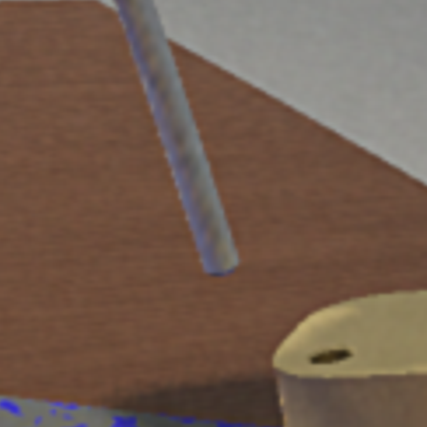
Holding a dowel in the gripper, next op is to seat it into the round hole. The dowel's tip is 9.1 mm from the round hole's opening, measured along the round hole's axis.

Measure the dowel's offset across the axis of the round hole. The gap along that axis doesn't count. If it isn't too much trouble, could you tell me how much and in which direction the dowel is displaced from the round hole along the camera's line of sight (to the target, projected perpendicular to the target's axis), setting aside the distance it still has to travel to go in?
24 mm away from the camera
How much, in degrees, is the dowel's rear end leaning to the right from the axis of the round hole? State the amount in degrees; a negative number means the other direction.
-6
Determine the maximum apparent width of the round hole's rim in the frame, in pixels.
44 px
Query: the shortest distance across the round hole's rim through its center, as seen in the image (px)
14 px
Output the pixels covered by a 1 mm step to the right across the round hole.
6.6
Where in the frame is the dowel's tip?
(224, 271)
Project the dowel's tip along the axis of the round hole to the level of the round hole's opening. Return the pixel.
(234, 323)
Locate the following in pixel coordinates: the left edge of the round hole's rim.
(309, 358)
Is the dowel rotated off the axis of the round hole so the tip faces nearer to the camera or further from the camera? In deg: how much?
further, 4 degrees
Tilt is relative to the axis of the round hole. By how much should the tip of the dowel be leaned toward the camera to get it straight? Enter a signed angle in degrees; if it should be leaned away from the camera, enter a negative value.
4°
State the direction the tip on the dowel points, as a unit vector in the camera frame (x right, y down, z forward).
[0.33, 0.89, 0.33]
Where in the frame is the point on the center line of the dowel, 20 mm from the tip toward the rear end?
(187, 160)
